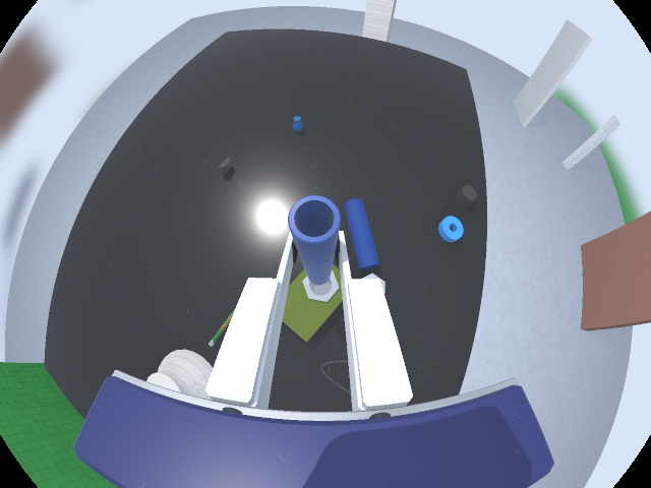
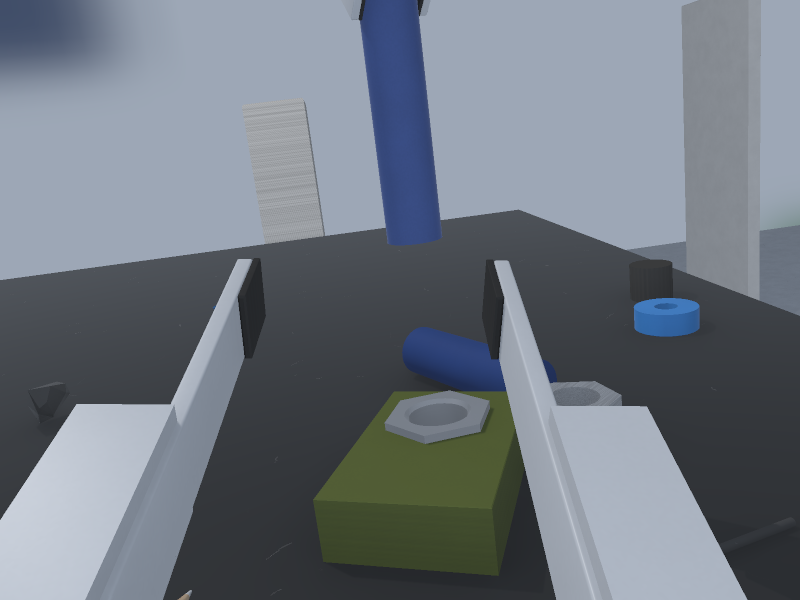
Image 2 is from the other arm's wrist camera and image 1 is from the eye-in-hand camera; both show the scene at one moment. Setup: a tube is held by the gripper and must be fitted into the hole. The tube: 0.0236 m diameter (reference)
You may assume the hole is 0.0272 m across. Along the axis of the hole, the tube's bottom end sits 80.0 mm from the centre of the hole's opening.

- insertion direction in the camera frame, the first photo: [-0.01, 0.30, 0.95]
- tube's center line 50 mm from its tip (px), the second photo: (401, 120)
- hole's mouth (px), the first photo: (320, 284)
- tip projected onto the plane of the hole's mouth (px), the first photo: (319, 283)
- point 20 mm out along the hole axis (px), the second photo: (433, 370)
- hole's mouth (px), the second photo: (437, 411)
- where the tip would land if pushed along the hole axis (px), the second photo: (434, 411)
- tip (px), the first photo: (318, 273)
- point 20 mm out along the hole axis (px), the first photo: (320, 282)
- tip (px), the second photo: (414, 239)

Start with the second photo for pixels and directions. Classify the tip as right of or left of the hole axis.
left

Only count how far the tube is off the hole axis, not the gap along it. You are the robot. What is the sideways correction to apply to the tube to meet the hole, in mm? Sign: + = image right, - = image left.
+1 mm
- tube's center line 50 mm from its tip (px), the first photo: (317, 262)

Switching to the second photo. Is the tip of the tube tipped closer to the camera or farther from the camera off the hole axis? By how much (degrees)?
0°
